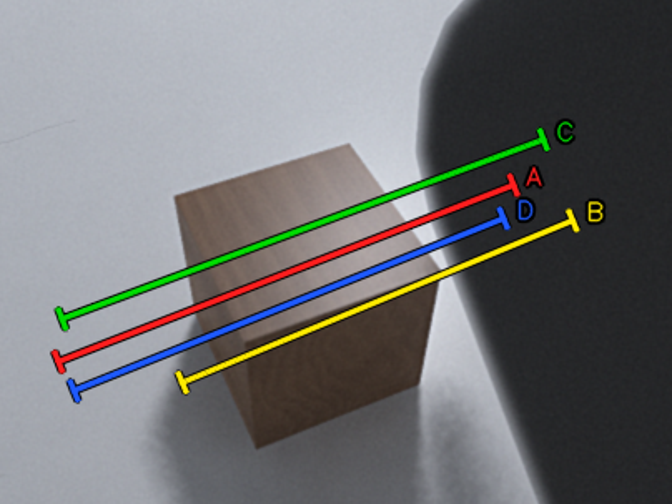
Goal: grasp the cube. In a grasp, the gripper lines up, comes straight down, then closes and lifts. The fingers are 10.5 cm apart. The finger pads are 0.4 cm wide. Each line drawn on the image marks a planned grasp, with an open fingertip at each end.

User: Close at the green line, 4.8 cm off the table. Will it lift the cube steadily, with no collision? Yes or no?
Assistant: No
